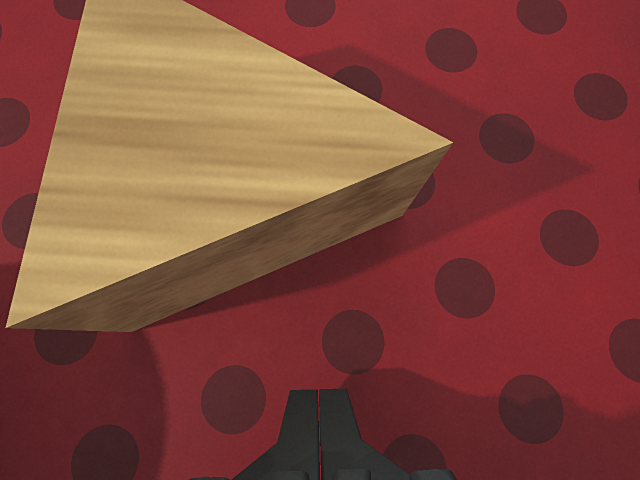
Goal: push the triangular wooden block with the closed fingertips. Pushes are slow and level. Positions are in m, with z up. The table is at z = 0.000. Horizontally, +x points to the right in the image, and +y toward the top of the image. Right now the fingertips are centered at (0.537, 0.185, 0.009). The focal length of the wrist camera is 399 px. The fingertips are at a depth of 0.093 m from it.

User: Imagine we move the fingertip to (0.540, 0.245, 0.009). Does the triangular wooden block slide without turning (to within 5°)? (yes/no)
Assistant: no

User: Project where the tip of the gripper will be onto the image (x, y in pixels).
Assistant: (330, 165)

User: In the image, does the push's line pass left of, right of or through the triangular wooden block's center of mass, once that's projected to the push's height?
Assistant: Right of it
